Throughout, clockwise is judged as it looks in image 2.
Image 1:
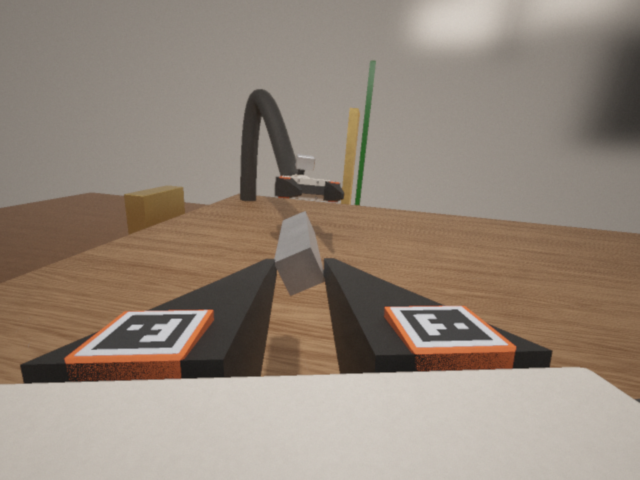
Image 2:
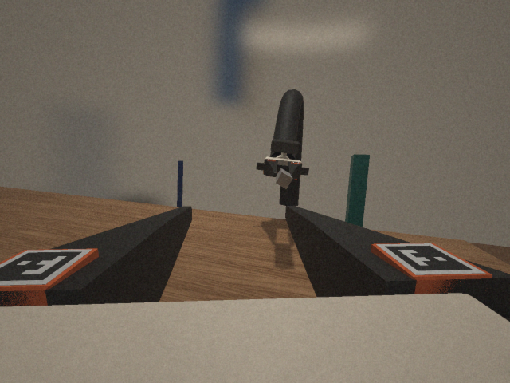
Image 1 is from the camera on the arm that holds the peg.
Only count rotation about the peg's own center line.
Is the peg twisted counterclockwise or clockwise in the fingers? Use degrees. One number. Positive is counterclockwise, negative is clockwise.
-23

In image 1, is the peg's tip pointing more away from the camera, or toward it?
Away

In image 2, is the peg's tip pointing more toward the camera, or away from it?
Toward
